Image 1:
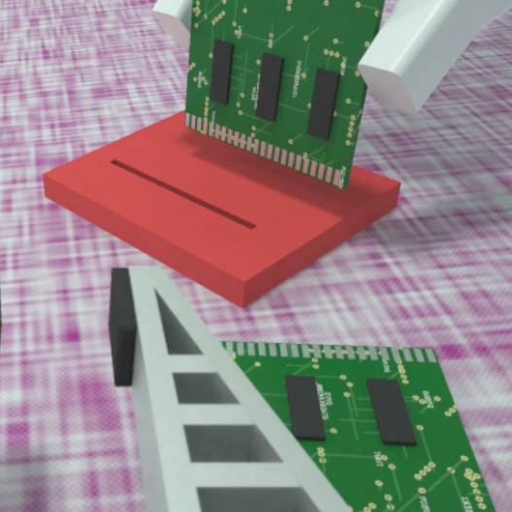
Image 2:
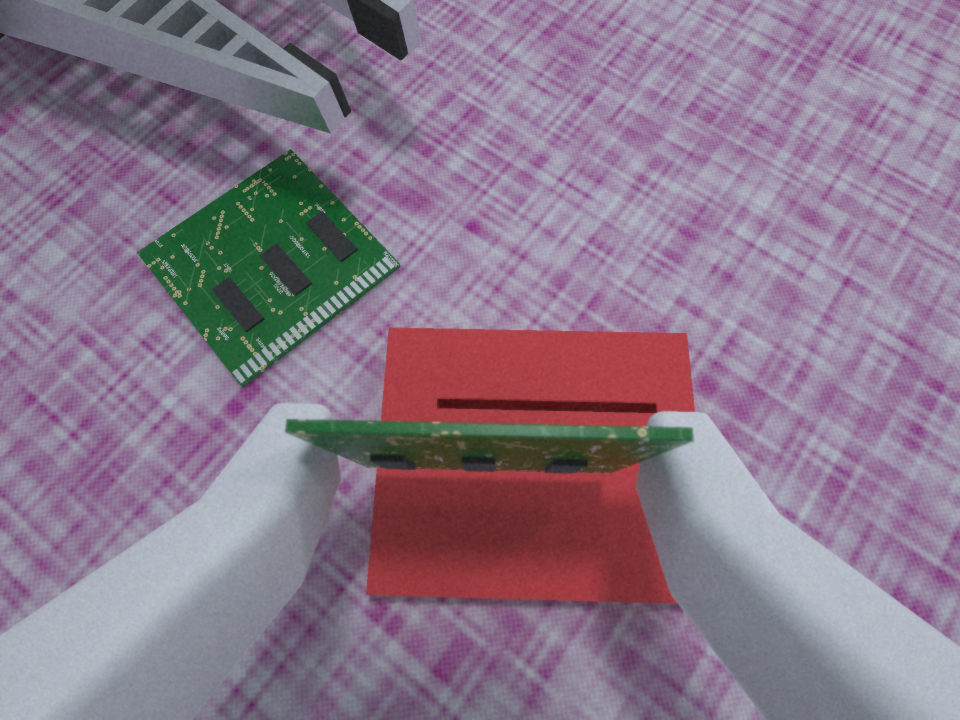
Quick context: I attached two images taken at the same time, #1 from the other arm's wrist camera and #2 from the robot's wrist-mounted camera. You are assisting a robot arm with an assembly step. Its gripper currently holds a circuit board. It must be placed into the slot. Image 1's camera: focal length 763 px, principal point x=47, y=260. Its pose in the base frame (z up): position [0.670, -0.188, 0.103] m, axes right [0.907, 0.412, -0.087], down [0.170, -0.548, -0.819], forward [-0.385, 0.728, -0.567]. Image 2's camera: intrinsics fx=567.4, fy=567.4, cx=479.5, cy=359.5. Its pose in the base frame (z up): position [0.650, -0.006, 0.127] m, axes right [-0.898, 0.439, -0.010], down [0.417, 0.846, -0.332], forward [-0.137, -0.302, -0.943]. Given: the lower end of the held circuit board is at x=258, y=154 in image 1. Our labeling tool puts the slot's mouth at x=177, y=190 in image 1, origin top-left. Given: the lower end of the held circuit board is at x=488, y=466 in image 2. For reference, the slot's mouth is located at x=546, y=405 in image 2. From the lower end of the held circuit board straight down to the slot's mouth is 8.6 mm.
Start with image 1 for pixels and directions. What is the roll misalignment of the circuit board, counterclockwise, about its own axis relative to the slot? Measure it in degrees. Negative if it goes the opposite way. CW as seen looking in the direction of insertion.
0
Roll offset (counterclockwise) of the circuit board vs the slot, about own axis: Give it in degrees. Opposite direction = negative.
0
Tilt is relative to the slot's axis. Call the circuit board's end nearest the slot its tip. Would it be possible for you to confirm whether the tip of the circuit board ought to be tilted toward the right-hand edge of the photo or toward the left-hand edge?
It ought to be tilted toward the right-hand edge.
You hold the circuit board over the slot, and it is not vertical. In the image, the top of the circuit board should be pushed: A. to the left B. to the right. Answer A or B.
A
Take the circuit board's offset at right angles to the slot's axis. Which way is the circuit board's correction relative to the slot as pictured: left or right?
Left
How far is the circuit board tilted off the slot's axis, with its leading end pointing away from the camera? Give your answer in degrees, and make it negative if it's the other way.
-3
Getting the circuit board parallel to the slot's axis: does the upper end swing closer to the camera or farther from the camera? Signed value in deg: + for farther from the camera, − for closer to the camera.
-3
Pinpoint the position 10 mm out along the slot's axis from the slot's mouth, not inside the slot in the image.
x=177, y=154
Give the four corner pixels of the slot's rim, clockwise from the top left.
x=109, y=161, x=115, y=158, x=257, y=224, x=251, y=228
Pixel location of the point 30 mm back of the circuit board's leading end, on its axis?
x=274, y=28
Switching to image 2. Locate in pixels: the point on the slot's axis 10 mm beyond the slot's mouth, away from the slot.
x=551, y=392
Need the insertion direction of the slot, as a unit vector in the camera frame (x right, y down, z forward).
[0.01, 0.33, 0.94]
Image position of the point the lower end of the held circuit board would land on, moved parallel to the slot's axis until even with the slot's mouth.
x=488, y=472
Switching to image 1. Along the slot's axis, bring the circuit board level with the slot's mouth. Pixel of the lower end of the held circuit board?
x=256, y=185
